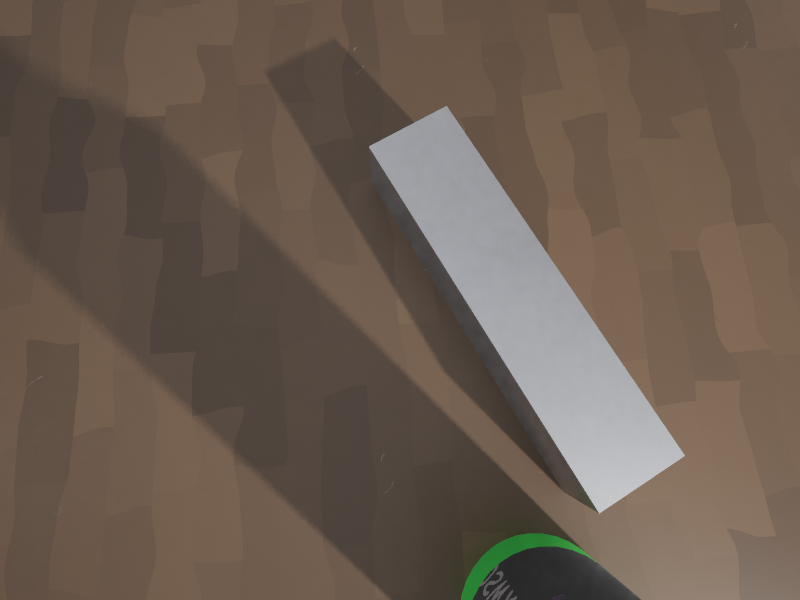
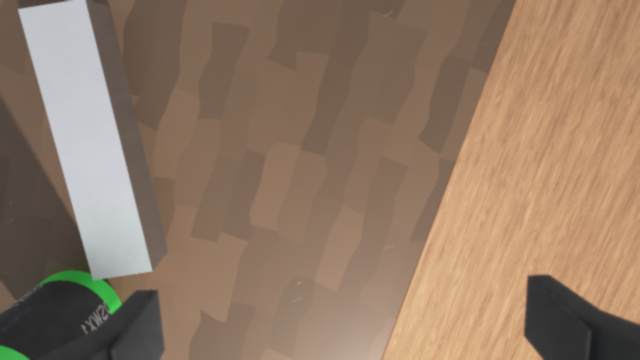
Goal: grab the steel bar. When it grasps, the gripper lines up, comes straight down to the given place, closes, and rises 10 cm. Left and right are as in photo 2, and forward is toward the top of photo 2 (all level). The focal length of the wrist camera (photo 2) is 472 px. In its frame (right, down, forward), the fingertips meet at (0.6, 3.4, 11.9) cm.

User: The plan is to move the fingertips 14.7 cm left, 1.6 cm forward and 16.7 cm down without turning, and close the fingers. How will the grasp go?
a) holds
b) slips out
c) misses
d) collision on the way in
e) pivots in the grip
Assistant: a
